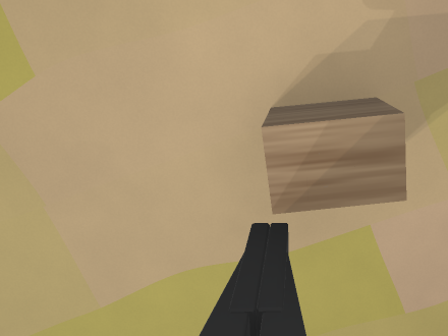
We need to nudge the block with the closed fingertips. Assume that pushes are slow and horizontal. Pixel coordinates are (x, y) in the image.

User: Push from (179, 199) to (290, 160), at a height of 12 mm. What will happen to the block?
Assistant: It slides along with almost no turn.
